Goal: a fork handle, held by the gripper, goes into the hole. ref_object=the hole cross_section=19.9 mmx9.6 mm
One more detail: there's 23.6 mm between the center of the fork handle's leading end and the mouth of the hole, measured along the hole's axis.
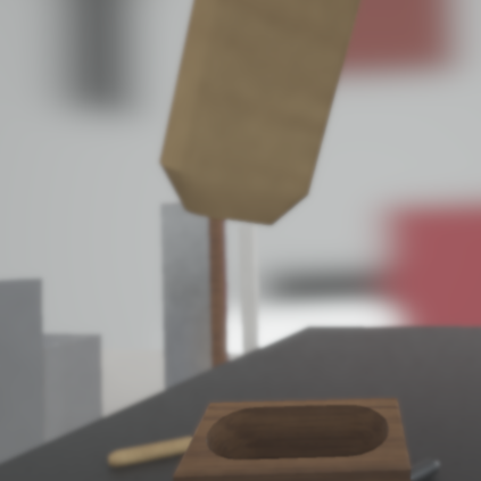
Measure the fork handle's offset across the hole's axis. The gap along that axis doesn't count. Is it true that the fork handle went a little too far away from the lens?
Yes
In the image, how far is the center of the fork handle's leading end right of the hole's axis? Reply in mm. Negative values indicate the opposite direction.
-6
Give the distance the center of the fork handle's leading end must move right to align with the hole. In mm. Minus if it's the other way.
6
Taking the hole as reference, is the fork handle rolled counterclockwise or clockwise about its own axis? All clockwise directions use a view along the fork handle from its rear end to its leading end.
Counterclockwise
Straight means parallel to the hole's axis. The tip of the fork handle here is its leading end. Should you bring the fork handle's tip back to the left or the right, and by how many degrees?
The right, 16.7°
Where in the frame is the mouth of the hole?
[298, 429]
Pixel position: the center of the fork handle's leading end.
[230, 217]
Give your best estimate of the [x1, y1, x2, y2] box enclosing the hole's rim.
[206, 404, 388, 460]
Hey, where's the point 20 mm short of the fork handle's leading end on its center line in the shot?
[278, 18]
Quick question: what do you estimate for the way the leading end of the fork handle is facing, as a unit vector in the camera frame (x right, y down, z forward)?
[-0.27, 0.95, 0.17]
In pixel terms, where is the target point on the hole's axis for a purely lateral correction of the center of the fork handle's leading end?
[289, 219]
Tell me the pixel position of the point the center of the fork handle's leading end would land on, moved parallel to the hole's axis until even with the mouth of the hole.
[245, 421]
